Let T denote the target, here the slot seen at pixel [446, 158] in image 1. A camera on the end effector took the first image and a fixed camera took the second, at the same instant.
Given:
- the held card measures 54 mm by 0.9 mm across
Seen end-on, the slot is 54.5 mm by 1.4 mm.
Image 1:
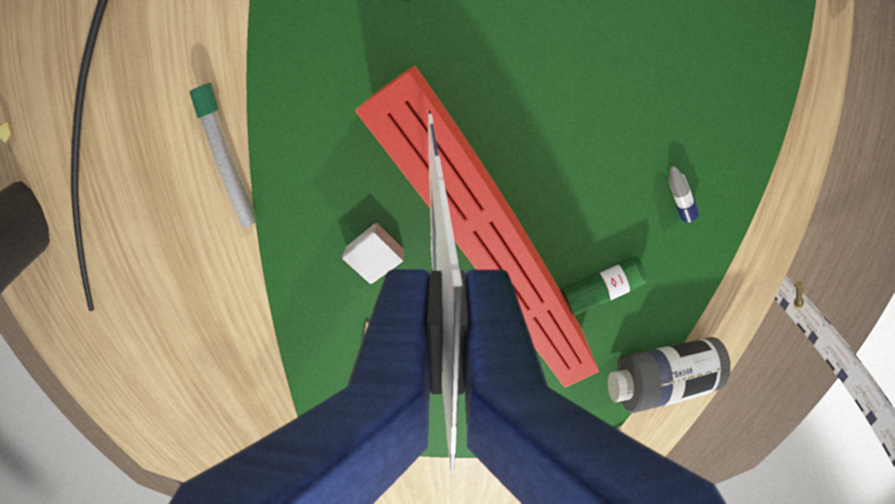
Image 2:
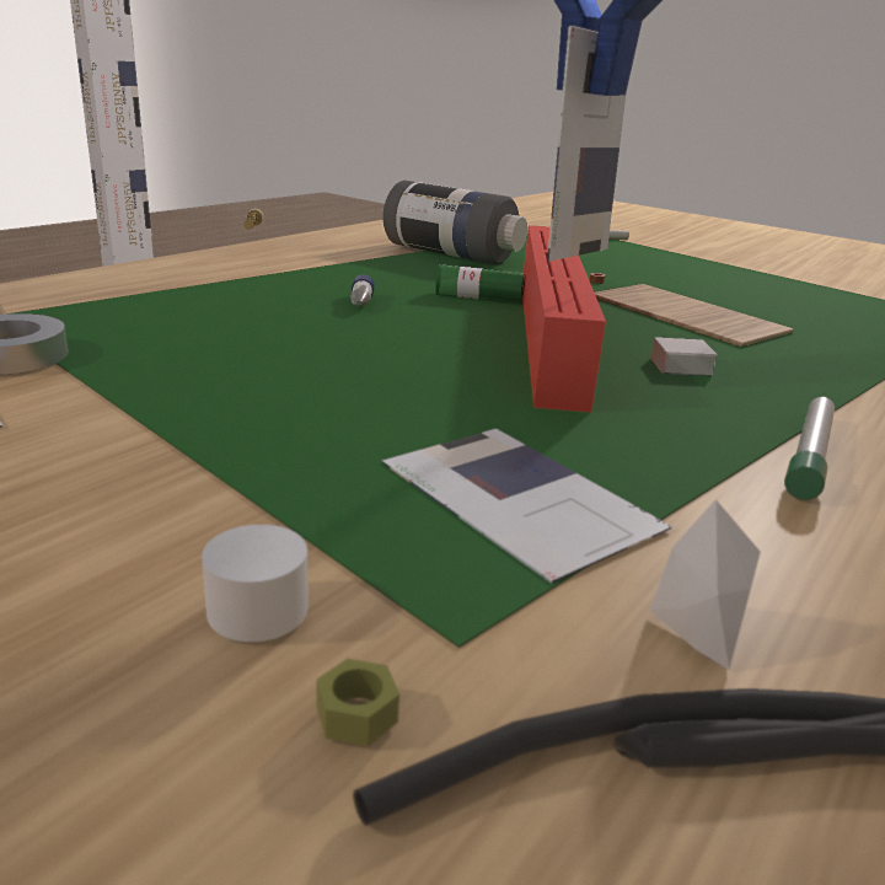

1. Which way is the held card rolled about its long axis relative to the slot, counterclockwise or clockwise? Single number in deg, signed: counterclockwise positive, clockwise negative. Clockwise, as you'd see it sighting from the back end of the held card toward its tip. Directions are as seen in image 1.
-33
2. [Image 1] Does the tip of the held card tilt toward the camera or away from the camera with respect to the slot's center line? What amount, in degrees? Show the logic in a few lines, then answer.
If it were straight, the held card would be seen about 22° from end-on
It's seen about 25° from end-on
Its back end leans 25 - 22 = 3° away from the camera, so its tip points toward the camera
So: 3 degrees toward
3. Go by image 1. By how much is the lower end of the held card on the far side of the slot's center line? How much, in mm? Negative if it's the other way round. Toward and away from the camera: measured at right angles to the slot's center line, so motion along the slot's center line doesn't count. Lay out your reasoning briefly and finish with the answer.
Image 1: tip at (430, 186), slot at (446, 158)
Image 2: tip at (579, 255), slot at (556, 294)
Let g be the gap along the axis, d the offset away from image 1's camera, and s the offset to the right in image 1
s ≈ -5.9 mm
In image 1 it looks 9.3 mm out along the axis: 0.31 g + 0.95 d + 0.06 s = 9.3
In image 2 it looks 17.8 mm out along the axis: 0.97 g + 0.22 d + 0.11 s = 17.8
Solving: g = 18.1 mm, d = 4.3 mm
So: 4.3
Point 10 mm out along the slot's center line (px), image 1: (447, 166)
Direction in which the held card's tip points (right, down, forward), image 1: [-0.08, -0.57, 0.82]
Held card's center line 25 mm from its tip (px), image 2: (585, 195)
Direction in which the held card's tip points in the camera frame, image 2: [-0.04, 0.93, 0.38]
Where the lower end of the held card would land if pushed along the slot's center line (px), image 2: (573, 295)
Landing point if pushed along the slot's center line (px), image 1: (431, 169)
